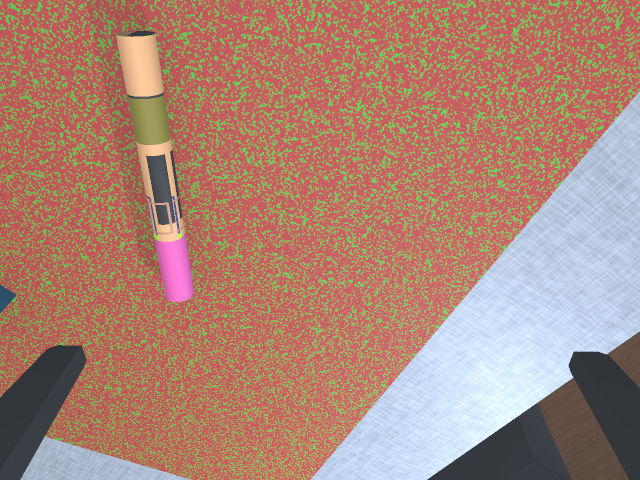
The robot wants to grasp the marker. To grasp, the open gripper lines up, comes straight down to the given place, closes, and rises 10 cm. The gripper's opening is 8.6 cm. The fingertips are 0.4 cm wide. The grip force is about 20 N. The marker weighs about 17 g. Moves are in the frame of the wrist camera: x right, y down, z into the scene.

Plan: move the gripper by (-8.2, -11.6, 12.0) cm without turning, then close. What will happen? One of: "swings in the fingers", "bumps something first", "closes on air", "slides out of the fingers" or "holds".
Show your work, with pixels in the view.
Open fingertips: (29, 15) and (230, 16)
Their height above the table: 0.5 cm
Way in: clear.
Between the pads: nothing. They close 0.4 cm to the side of it.
Answer: closes on air

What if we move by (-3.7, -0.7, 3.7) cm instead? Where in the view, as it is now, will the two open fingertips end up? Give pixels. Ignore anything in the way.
(10, 291) and (348, 294)

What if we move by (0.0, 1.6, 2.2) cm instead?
(132, 400) and (519, 405)

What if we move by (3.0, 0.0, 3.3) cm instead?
(271, 321) and (623, 325)

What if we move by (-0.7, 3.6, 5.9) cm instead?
(156, 427) and (442, 431)

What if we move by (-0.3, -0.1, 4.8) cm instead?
(156, 306) and (467, 310)
